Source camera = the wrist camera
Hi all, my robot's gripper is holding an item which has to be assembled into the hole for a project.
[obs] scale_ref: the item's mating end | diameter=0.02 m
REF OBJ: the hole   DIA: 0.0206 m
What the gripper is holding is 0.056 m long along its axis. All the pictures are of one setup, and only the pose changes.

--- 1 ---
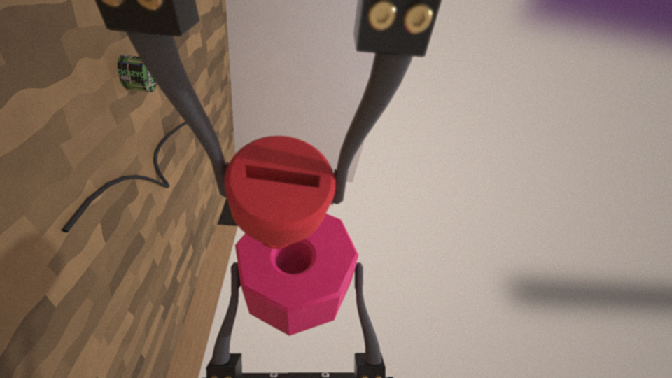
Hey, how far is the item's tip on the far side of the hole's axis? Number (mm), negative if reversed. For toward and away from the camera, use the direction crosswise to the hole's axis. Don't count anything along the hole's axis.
6.1
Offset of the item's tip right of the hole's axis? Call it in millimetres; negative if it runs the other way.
-8.2
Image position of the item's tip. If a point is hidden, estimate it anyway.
(276, 231)
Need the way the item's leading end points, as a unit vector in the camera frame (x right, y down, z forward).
[-0.20, 0.47, 0.86]

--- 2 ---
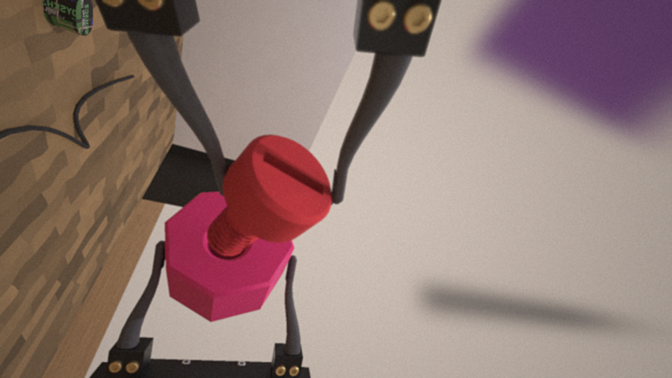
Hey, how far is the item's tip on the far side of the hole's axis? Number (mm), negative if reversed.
-7.1
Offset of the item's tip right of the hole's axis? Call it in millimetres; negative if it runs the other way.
-1.0
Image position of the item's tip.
(226, 236)
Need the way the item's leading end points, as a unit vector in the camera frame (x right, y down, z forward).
[-0.65, 0.50, 0.58]

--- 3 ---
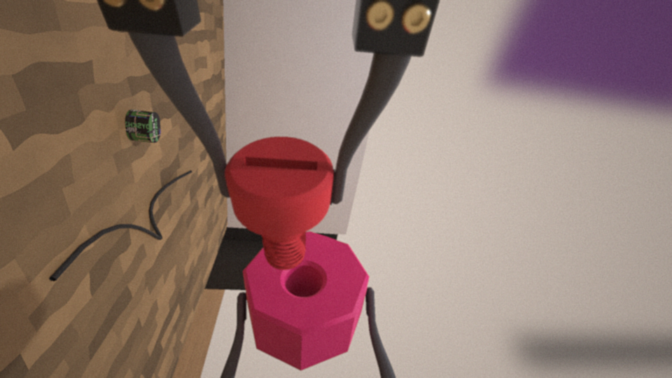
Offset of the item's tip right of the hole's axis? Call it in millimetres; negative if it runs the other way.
-9.5
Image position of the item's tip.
(285, 253)
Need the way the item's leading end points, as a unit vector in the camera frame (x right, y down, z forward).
[-0.08, 0.72, 0.69]
